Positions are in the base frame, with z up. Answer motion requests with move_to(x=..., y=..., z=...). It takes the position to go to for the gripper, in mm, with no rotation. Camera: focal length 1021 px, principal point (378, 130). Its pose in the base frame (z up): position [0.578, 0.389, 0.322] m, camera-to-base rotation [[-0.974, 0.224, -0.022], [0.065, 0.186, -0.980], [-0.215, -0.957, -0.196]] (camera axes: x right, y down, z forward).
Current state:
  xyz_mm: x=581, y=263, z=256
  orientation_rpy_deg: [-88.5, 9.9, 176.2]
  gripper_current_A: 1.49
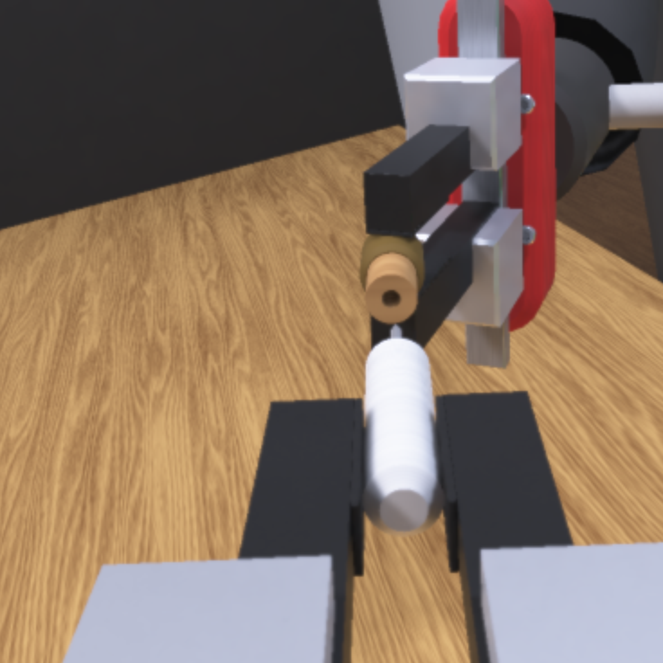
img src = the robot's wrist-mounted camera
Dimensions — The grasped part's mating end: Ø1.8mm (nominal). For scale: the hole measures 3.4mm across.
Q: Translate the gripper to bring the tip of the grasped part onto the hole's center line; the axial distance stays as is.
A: move_to(x=582, y=263, z=257)
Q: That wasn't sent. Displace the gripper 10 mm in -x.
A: move_to(x=571, y=263, z=256)
